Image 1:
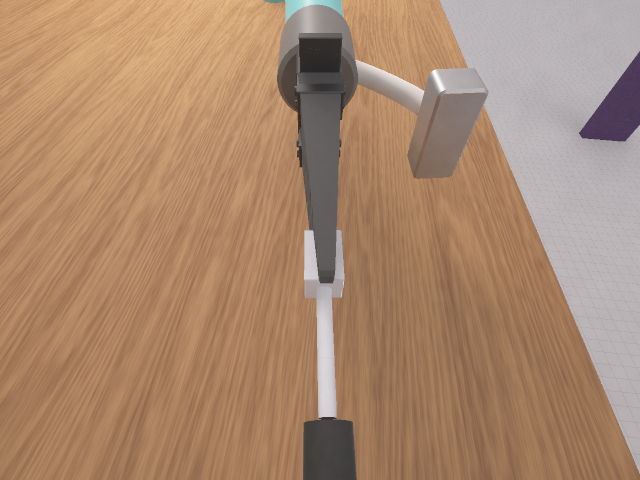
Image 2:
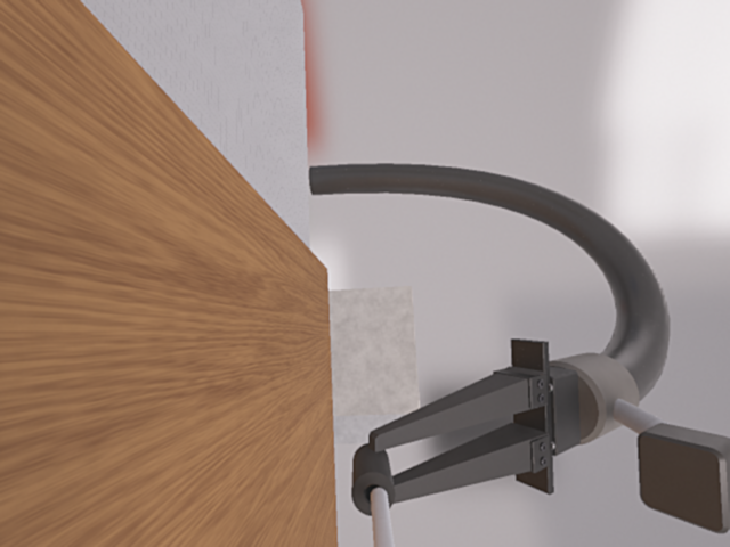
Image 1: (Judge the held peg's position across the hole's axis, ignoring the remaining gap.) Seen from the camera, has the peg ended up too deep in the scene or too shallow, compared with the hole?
Too shallow
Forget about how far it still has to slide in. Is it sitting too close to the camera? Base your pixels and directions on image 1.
Yes
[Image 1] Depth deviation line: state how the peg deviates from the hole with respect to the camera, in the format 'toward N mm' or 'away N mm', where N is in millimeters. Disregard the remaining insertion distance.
toward 2 mm
